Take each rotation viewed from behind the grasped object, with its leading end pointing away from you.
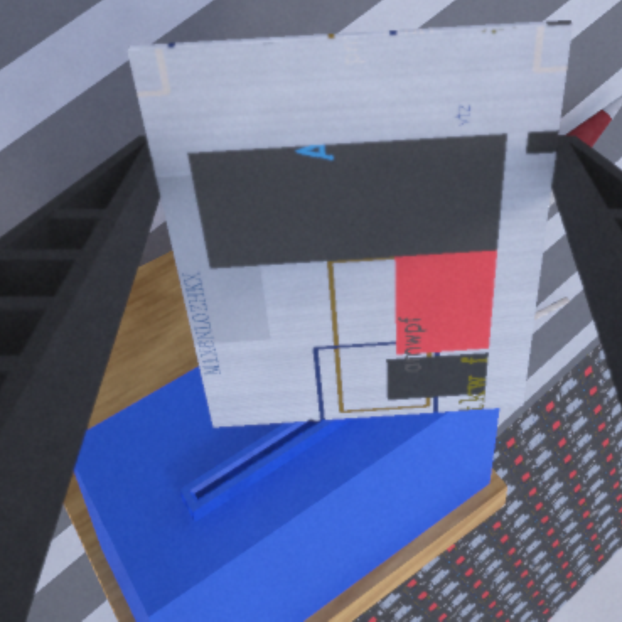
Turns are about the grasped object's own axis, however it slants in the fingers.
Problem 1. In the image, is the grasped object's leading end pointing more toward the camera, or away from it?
Away

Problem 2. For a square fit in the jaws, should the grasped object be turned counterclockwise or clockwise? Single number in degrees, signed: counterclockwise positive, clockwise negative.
-3
